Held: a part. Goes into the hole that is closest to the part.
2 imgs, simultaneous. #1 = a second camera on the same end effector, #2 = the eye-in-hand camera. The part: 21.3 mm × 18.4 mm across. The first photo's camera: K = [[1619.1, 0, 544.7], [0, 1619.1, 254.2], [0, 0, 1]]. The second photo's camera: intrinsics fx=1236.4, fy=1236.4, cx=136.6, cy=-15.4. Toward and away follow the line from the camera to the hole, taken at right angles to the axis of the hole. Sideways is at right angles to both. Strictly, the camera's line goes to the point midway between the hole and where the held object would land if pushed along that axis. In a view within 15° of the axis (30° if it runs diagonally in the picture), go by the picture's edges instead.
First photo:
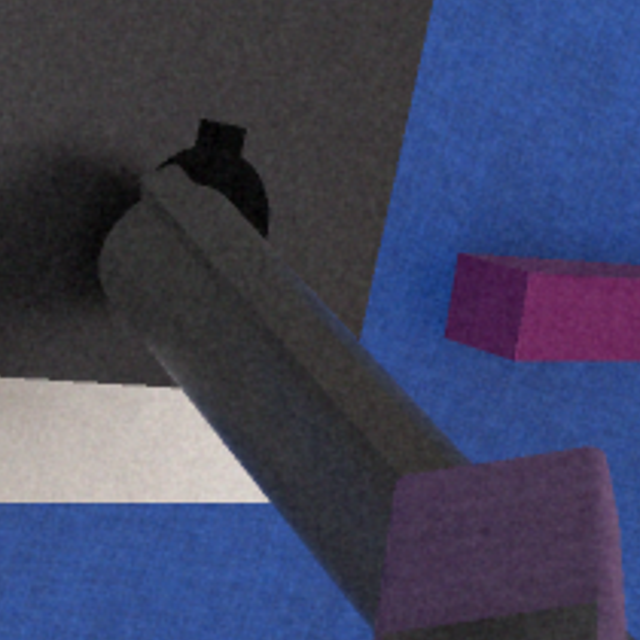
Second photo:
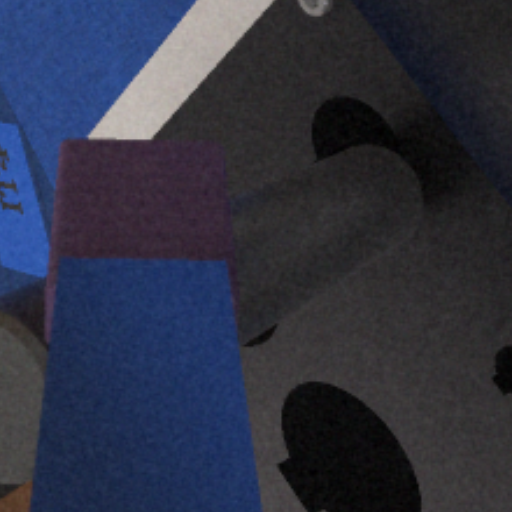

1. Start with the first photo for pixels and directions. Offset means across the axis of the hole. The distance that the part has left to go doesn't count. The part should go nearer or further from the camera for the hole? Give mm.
Further, 8.1 mm.
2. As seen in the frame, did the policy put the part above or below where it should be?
Below
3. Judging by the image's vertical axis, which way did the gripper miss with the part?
Down
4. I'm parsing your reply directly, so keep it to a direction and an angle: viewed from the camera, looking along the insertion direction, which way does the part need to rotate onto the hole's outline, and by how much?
clockwise 34°
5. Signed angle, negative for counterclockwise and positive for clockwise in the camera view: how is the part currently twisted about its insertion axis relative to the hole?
-34°
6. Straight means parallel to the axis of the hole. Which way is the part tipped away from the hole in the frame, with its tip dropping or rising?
rising
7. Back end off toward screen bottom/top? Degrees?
Toward screen bottom, 21°
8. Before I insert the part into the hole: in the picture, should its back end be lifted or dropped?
Lifted
